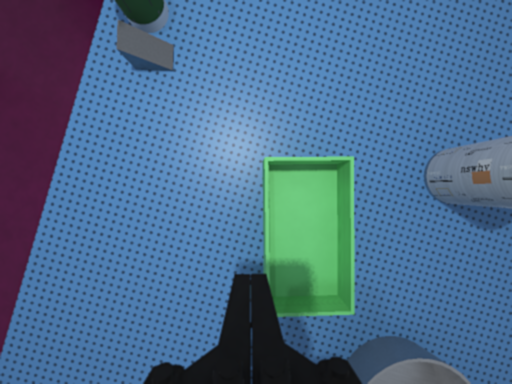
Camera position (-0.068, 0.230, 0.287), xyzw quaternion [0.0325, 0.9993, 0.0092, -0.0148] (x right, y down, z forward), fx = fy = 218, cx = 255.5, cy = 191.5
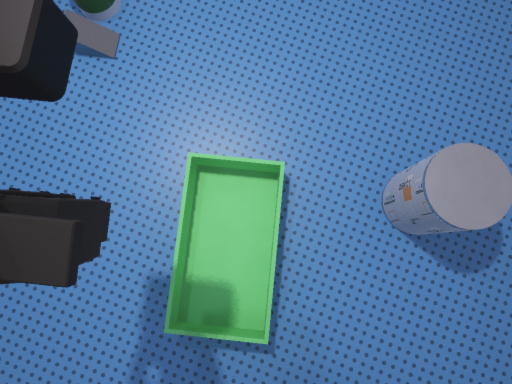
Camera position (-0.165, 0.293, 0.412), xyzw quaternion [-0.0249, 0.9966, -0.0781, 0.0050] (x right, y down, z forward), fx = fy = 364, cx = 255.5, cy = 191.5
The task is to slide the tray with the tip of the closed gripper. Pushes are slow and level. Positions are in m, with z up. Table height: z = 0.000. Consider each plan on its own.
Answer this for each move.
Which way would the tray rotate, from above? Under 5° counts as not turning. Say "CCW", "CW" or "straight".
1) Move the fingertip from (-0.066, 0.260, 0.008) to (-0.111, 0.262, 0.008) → CW
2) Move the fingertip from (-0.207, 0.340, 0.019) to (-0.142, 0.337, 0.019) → CW
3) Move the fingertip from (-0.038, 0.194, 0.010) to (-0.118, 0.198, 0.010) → CW
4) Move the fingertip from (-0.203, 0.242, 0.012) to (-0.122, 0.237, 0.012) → CCW
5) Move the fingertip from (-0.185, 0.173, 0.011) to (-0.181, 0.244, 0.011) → CW
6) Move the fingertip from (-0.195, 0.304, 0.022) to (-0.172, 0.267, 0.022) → CCW
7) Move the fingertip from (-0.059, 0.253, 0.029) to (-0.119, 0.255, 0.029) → CW
